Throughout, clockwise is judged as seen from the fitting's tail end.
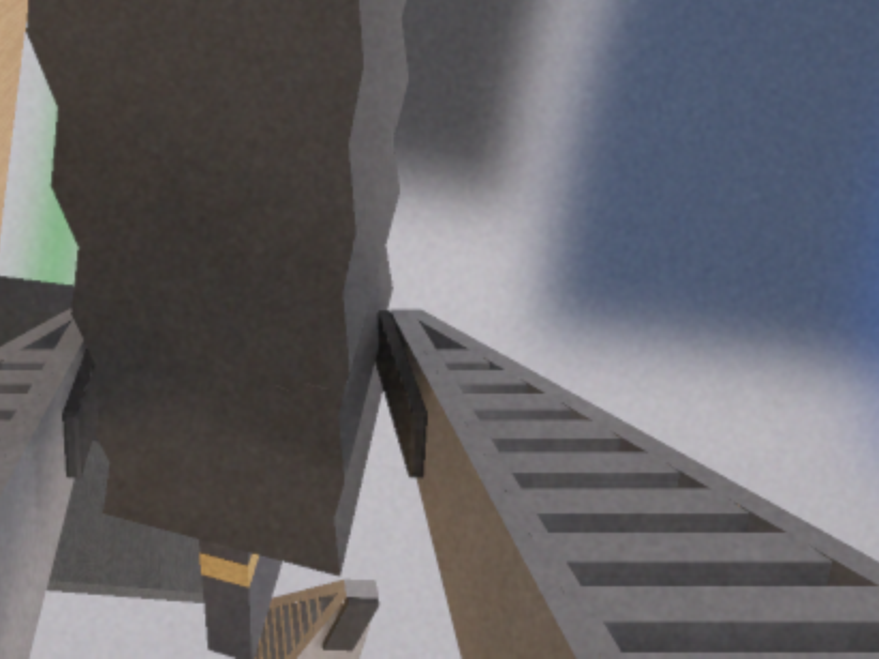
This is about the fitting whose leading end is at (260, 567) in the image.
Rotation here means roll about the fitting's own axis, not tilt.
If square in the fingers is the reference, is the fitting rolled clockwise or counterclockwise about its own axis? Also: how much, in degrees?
17° clockwise
